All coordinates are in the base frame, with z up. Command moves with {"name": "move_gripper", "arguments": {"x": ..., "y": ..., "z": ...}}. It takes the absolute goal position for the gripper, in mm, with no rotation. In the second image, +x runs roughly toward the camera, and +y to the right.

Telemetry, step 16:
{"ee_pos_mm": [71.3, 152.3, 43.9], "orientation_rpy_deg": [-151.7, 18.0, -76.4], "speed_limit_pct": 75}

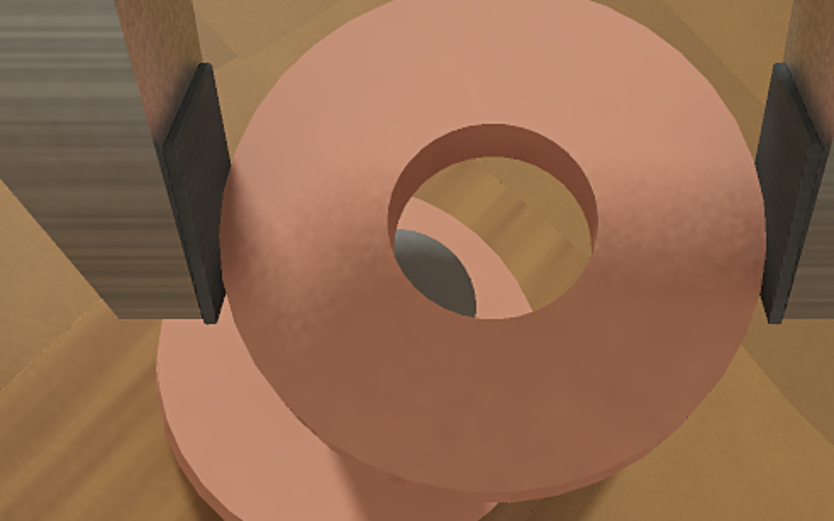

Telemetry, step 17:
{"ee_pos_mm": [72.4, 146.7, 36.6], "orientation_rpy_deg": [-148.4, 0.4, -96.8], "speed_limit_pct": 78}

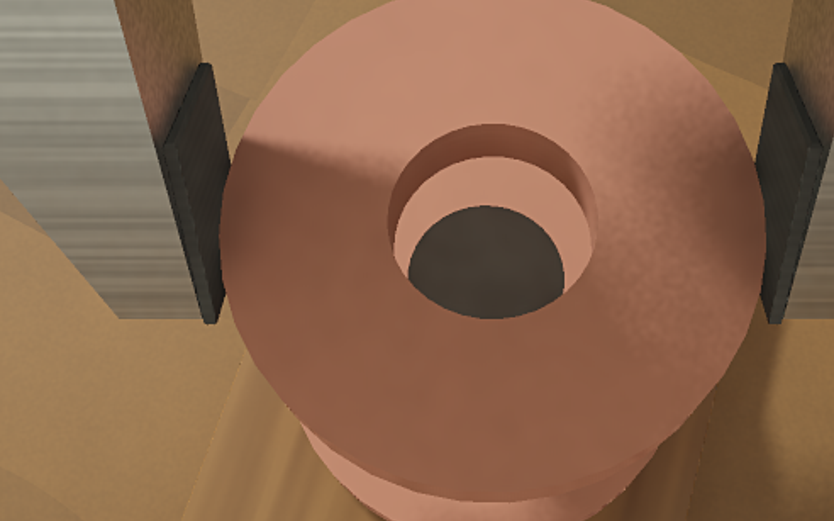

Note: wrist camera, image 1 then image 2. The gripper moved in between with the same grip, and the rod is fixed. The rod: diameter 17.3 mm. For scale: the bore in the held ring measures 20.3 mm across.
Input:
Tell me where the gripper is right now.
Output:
[72.4, 146.7, 36.6]
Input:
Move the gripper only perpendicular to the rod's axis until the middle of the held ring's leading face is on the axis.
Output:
{"name": "move_gripper", "arguments": {"x": 72.9, "y": 145.9, "z": 36.6}}
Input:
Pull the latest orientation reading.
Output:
[-148.4, 0.4, -96.8]
